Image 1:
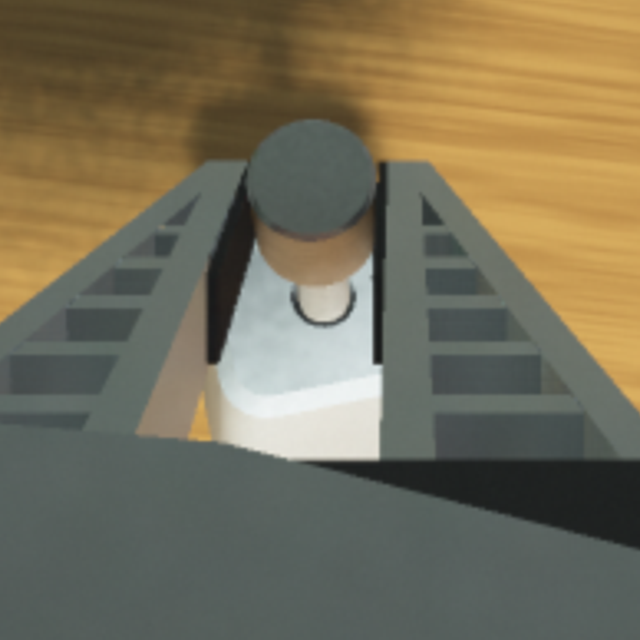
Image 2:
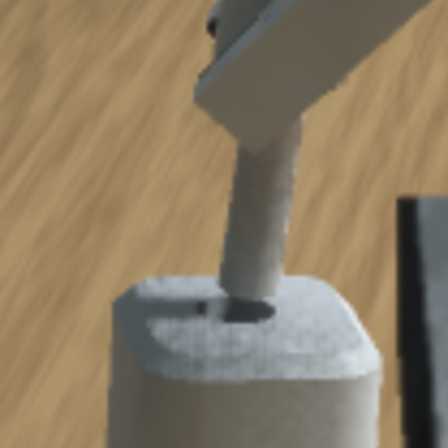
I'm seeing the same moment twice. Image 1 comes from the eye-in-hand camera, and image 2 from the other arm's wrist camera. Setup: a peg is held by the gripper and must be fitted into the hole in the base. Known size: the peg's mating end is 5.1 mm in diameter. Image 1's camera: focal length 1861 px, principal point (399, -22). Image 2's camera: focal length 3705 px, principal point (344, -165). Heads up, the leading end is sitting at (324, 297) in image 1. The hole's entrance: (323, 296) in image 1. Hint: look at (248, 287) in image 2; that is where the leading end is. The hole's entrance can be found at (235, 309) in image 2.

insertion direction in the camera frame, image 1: [-0.08, 0.54, 0.84]
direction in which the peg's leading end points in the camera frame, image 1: [0.00, 0.47, 0.88]
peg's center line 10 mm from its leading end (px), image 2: (264, 177)
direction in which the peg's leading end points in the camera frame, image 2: [-0.14, 0.94, 0.30]
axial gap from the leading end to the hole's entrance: 2.0 mm
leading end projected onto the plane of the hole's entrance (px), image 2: (247, 309)
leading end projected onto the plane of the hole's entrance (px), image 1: (323, 305)
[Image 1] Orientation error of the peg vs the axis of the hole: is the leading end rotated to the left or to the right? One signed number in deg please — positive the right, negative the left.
4
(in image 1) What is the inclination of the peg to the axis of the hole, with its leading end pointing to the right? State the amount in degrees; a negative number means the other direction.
4
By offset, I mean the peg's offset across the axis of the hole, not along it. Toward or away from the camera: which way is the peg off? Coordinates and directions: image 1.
Toward the camera
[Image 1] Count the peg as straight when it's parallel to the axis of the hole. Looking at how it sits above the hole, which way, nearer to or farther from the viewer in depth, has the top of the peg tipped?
Toward the viewer
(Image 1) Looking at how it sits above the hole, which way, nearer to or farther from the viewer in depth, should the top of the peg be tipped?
Away from the viewer
